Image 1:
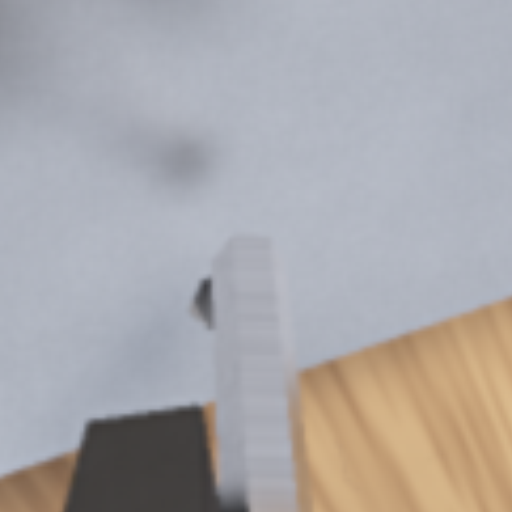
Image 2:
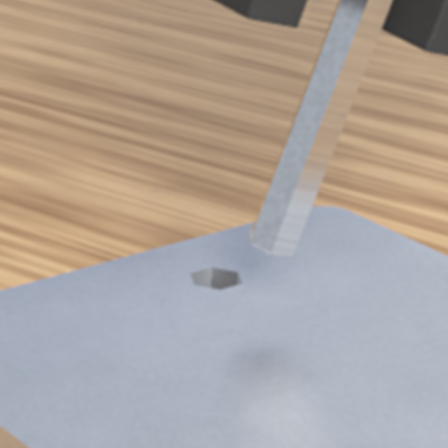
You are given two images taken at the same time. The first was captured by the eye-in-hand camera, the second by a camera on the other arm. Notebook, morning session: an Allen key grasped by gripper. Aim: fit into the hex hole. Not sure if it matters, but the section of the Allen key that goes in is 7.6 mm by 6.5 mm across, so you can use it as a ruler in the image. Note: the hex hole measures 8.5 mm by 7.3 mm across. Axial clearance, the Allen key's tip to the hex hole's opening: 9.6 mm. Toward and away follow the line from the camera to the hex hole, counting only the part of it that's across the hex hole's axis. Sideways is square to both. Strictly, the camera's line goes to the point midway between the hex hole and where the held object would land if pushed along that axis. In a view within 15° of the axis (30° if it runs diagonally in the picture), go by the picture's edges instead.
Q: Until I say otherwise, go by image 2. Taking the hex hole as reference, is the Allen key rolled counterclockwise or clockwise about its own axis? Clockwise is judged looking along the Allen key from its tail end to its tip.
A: clockwise
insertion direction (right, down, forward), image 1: [-0.40, -0.42, 0.81]
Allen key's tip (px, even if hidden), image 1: (248, 260)
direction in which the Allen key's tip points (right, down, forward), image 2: [-0.30, 0.89, 0.33]
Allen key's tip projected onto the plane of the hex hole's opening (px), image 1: (217, 208)
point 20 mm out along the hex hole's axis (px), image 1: (289, 419)
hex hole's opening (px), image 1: (223, 299)
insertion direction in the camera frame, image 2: [0.00, 0.91, 0.42]

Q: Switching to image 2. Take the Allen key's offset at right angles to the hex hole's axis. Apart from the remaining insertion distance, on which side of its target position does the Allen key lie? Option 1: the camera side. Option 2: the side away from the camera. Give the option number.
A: 1

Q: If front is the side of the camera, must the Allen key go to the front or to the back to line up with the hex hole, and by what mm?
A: To the back, 9.8 mm.
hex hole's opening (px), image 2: (216, 278)
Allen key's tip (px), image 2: (270, 248)
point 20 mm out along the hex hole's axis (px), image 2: (222, 154)
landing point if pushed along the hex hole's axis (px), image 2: (266, 308)

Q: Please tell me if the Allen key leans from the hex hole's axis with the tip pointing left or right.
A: left

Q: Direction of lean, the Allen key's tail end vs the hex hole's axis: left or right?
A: right
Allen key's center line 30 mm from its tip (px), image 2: (345, 52)
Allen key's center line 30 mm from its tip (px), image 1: (263, 462)

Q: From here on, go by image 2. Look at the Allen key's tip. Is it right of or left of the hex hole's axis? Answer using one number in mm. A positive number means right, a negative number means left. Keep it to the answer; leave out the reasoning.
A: 7.6

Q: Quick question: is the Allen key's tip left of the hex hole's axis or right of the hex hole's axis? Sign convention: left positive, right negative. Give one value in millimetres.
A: -7.6

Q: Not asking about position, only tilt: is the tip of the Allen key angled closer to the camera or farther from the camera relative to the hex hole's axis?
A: closer

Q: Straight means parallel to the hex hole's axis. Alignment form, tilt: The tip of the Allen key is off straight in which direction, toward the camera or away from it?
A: The tip is off straight by 7° toward the camera.
